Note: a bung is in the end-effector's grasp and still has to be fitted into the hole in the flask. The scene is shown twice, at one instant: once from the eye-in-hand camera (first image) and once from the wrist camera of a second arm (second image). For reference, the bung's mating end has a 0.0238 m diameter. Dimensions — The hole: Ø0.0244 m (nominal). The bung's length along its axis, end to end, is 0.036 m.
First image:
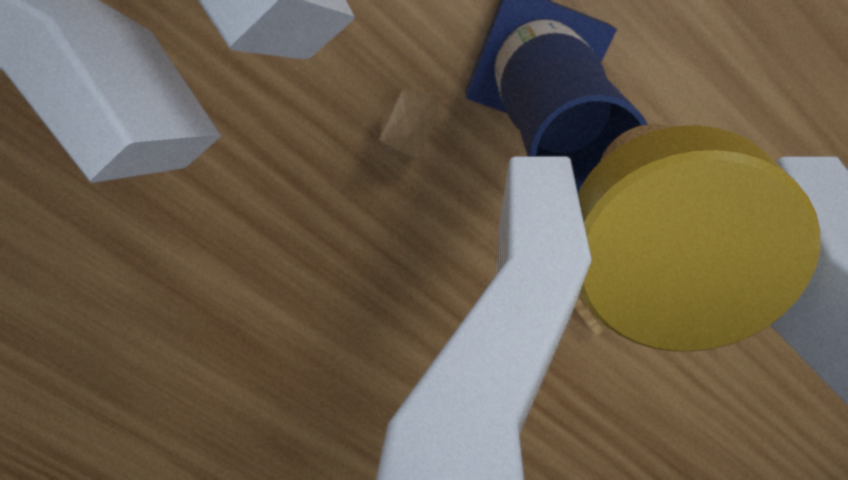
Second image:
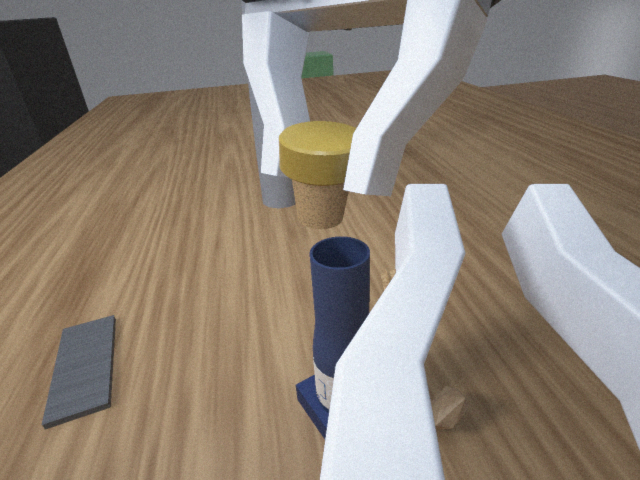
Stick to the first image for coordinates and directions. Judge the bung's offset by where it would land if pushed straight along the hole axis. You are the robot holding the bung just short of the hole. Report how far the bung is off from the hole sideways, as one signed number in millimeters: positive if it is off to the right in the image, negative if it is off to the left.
+7.8 mm
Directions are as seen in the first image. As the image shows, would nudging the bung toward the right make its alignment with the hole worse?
Yes
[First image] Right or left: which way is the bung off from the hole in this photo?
It's off to the right.
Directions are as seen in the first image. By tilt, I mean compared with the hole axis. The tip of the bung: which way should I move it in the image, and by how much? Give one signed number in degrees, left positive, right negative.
6.1°
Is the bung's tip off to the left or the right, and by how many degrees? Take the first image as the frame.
The right, 6.1°
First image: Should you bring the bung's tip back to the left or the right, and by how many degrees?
The left, 6.1°
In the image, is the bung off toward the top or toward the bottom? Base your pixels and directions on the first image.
Top
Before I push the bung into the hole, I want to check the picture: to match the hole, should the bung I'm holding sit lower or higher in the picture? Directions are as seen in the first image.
lower
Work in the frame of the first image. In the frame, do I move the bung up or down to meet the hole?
down
